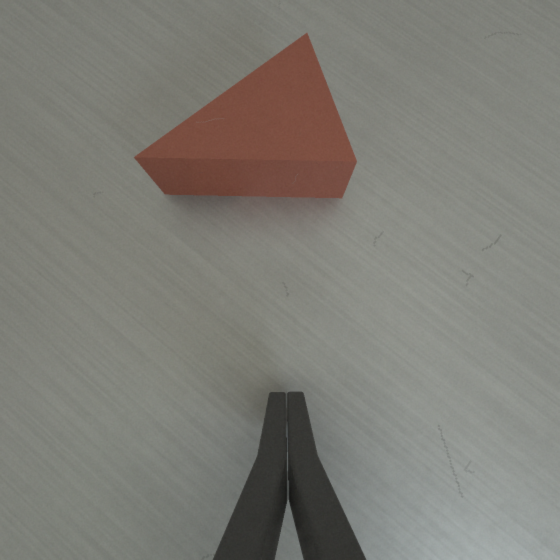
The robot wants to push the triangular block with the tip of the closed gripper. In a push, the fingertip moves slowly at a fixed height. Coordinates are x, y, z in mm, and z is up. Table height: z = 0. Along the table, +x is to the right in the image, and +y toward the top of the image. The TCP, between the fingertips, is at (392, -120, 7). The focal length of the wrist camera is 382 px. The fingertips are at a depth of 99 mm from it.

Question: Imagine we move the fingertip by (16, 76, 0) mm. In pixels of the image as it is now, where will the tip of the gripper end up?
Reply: (341, 140)

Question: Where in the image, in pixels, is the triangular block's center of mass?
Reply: (268, 140)

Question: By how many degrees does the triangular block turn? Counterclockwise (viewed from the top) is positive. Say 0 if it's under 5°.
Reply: 41
